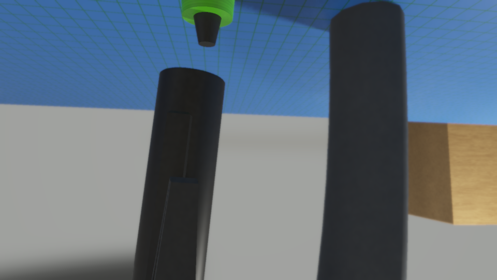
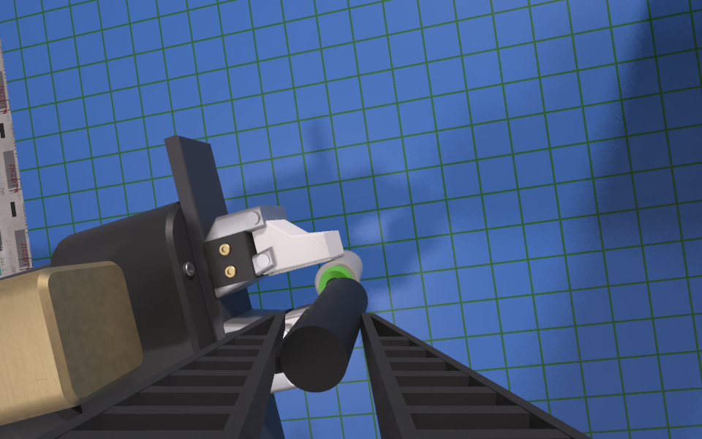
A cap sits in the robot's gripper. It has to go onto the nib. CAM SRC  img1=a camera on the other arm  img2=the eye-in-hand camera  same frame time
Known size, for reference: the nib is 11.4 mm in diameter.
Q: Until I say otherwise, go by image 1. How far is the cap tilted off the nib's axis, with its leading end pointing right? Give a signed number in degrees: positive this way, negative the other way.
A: 5

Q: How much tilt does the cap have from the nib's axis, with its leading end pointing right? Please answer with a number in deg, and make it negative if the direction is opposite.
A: 5
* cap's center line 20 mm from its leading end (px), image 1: (181,171)
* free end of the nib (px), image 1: (206,44)
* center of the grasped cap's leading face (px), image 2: (344,300)
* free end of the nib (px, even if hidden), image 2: (332,289)
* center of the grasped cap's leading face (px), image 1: (193,78)
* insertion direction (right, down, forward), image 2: [0.05, 0.00, 1.00]
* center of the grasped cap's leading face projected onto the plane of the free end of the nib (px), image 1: (194,49)

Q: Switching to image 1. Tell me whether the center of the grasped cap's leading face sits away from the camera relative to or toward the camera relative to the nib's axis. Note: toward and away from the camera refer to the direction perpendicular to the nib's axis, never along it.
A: away

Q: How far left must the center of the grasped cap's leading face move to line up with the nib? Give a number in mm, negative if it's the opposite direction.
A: -2.6

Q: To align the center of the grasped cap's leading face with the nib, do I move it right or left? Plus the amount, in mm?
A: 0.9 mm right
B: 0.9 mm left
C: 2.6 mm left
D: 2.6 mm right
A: D
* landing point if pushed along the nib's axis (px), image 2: (346,296)
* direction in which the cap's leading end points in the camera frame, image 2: [0.13, -0.10, 0.99]

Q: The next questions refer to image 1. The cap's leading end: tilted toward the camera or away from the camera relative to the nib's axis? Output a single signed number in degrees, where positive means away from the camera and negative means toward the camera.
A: 5

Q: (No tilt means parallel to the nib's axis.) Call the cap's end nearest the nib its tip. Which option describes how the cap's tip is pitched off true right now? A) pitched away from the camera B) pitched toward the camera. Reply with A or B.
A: A
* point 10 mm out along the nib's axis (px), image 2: (329,294)
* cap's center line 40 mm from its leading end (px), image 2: (318,350)
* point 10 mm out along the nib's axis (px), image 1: (205,93)
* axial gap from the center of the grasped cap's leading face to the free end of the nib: 6.3 mm
